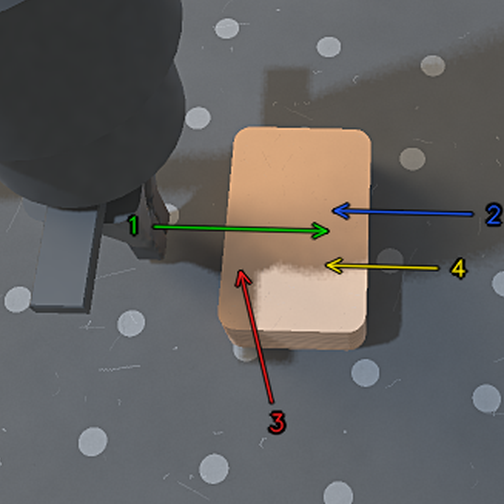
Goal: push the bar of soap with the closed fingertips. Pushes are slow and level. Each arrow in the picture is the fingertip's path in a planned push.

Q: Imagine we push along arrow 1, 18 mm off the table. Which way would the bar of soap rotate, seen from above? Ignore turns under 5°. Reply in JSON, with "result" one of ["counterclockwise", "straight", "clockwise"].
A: {"result": "straight"}

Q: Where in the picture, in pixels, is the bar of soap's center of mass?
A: [299, 237]

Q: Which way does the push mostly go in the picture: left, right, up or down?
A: right

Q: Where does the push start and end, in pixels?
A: From [154, 226] to [326, 231]
